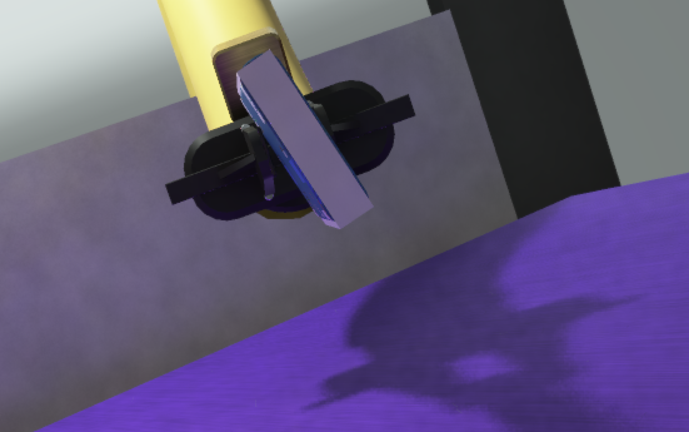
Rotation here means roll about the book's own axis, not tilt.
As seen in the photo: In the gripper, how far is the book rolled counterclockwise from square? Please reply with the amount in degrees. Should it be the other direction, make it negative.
14.3

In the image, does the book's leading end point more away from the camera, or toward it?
Toward

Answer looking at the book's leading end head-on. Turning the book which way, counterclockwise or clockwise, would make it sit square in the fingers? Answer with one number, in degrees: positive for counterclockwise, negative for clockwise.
-14.3
